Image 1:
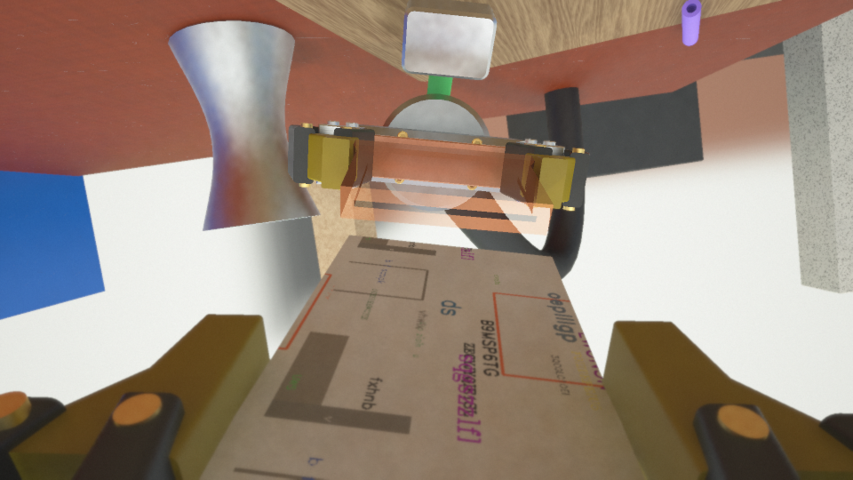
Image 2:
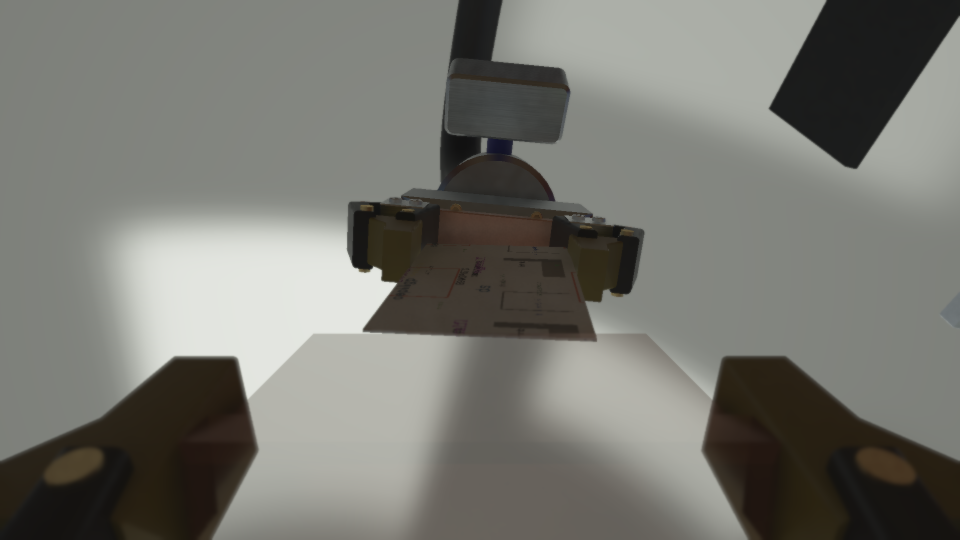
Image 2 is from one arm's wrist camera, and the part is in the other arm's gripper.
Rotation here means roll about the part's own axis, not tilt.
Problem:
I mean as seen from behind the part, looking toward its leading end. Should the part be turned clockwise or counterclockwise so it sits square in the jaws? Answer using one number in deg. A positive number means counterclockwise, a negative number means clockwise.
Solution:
+5

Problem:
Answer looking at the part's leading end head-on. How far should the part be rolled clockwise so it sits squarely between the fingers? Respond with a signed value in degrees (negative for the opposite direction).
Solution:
+5

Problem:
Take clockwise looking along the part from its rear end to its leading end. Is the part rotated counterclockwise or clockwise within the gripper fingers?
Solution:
clockwise
